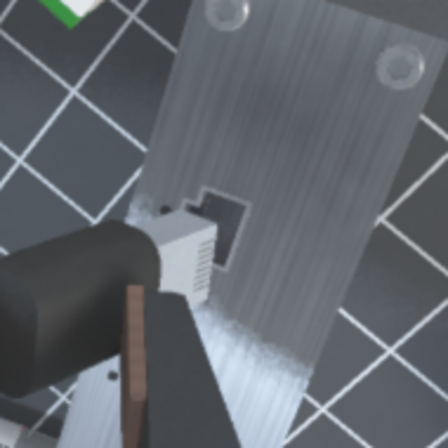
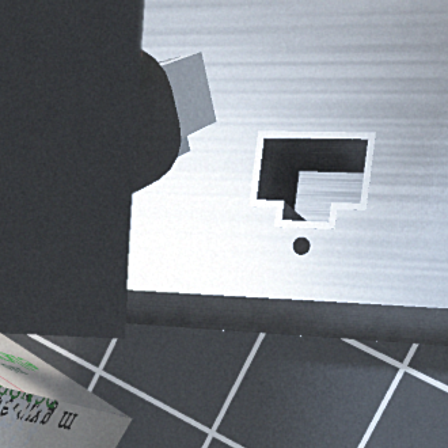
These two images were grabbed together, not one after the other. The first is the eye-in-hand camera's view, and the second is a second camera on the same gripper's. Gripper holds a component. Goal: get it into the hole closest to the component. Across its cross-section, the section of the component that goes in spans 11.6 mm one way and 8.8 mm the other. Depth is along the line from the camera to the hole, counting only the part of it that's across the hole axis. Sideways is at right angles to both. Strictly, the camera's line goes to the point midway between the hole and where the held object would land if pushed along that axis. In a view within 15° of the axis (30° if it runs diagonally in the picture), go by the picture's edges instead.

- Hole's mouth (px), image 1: (214, 229)
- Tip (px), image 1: (194, 253)
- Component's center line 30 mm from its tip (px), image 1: (48, 312)
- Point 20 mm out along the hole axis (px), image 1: (186, 284)
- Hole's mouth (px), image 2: (311, 170)
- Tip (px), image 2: (155, 99)
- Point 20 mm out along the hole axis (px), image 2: (257, 117)
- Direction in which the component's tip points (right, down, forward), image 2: [0.39, -0.40, 0.83]
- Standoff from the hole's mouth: 2.57 cm
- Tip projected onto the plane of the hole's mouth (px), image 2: (238, 167)
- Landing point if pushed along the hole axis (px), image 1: (230, 184)
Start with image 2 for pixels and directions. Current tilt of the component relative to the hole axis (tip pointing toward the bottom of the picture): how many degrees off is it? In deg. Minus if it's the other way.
-25
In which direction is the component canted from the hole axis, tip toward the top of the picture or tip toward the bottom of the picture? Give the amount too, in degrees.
Up, 25°
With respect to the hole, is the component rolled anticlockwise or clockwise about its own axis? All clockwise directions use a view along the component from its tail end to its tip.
Anticlockwise
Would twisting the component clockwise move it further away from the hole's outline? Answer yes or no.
No
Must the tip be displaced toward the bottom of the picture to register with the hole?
Yes
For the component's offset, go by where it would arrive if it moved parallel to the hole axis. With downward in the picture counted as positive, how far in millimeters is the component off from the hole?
-1.2 mm
